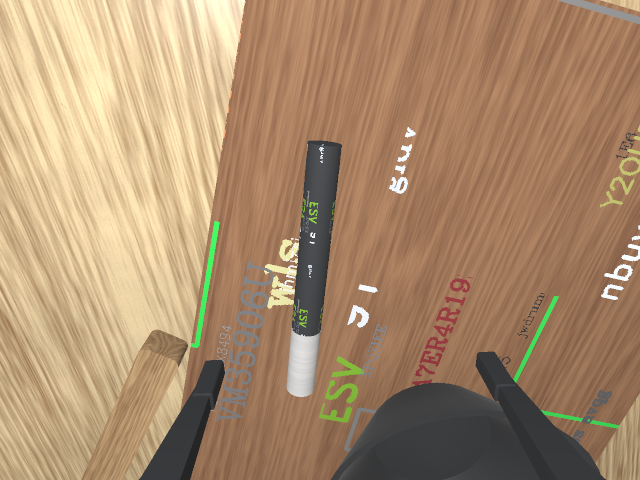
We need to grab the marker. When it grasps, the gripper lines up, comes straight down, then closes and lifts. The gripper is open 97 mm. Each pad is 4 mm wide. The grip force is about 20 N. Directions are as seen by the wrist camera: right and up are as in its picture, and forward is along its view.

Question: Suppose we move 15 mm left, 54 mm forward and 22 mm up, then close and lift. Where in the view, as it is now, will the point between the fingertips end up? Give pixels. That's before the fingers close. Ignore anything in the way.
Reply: (313, 290)

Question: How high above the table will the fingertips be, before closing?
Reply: 14 mm

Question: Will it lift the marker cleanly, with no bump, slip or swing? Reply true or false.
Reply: false

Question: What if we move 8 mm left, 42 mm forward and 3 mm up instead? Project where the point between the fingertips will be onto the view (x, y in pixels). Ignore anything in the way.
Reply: (327, 331)

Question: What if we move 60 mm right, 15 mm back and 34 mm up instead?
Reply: (522, 278)

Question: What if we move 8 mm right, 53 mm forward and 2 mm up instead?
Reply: (359, 328)

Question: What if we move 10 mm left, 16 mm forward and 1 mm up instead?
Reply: (323, 350)

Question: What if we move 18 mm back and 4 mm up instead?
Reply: (353, 367)

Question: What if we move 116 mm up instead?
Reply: (350, 62)

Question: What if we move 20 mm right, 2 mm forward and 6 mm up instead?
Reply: (400, 347)

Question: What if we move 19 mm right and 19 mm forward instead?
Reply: (392, 350)
